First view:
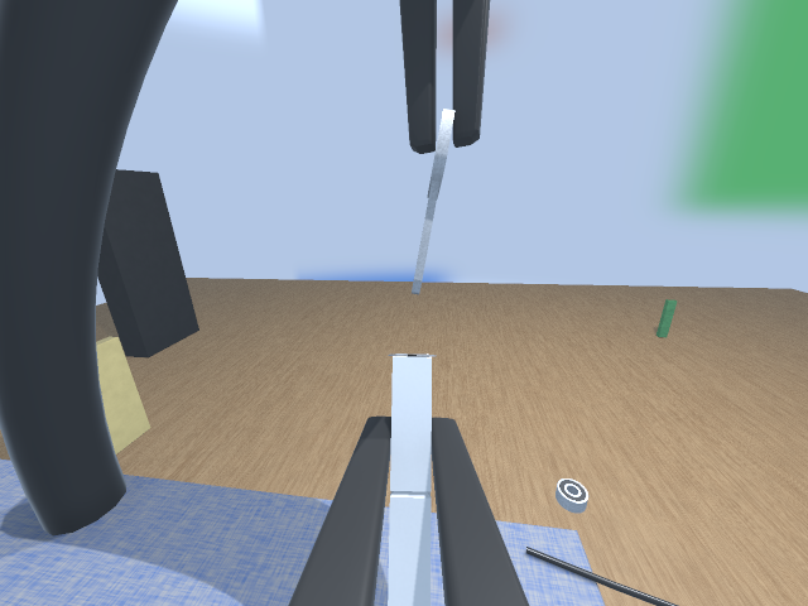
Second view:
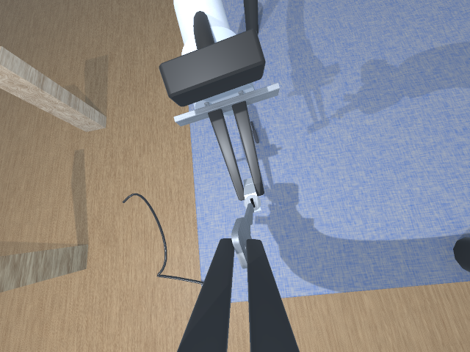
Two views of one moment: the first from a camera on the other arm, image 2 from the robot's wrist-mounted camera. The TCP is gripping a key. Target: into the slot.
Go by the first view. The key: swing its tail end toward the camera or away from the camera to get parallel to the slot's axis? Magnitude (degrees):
Toward, 2°
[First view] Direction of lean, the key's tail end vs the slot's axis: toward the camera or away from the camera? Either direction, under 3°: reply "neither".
neither
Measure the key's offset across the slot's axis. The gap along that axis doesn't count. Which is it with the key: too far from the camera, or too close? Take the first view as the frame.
Too close to the camera, 3.6 mm.
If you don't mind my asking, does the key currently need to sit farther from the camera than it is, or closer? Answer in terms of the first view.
farther
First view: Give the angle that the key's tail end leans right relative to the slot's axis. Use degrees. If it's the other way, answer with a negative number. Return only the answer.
9
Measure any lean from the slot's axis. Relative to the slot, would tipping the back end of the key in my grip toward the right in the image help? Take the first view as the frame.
No
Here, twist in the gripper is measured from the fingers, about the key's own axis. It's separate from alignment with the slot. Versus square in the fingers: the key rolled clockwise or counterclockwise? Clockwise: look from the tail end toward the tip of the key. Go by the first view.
Counterclockwise
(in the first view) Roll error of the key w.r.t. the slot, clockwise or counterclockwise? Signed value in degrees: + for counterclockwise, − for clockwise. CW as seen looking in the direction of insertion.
2
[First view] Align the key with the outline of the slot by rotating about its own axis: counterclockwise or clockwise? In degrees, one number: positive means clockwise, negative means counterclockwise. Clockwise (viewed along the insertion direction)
2
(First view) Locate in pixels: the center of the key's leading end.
[415, 293]
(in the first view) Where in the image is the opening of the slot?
[412, 355]
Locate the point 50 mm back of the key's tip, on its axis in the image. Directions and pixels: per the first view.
[444, 134]
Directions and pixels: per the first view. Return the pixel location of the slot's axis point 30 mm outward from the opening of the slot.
[413, 253]
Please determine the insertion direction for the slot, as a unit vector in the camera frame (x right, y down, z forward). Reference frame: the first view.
[-0.02, 0.99, -0.11]
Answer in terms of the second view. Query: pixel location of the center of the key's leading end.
[251, 206]
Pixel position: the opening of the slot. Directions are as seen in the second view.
[252, 202]
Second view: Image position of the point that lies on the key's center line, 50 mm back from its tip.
[241, 251]
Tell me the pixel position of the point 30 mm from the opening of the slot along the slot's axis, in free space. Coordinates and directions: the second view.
[255, 217]
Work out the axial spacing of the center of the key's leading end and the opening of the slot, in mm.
17.6 mm
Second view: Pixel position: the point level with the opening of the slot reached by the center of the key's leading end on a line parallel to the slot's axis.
[250, 199]
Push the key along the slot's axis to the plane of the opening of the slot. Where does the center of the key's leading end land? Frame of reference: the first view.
[414, 356]
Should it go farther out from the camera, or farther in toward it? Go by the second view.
Farther out from the camera, 3.5 mm.
